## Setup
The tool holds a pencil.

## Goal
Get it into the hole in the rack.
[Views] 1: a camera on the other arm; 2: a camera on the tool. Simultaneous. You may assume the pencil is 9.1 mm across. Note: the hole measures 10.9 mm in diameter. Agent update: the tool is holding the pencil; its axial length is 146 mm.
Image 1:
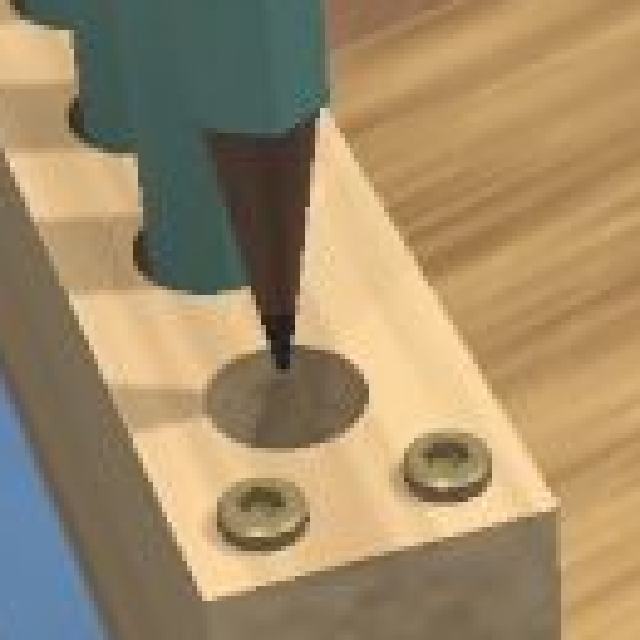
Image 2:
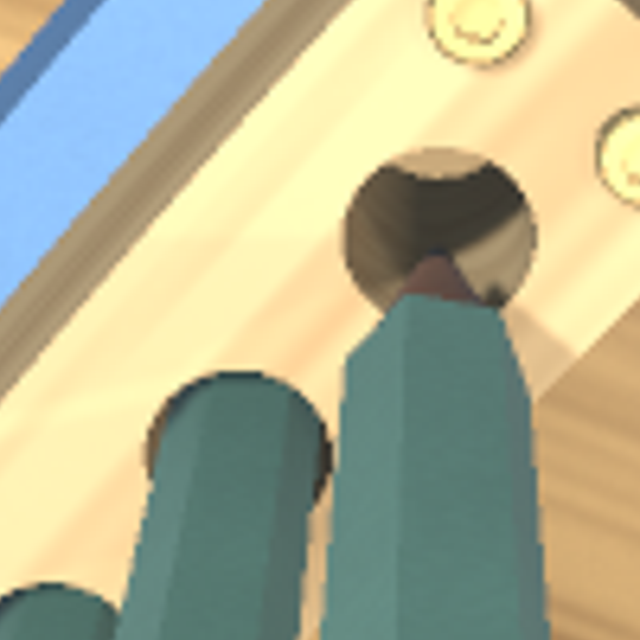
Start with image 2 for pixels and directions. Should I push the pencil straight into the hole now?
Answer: Yes. It's lined up and straight, so slide it straight in.
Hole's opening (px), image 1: (286, 396)
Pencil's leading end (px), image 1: (283, 367)
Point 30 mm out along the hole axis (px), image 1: (248, 4)
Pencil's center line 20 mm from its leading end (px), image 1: (257, 111)
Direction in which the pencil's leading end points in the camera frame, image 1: [-0.02, 0.72, 0.70]
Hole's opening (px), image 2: (439, 239)
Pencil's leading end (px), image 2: (437, 253)
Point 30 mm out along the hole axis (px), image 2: (439, 418)
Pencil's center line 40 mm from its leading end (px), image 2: (437, 519)
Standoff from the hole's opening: 2.4 mm
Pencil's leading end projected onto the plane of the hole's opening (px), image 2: (437, 240)
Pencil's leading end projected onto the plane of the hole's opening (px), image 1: (285, 395)
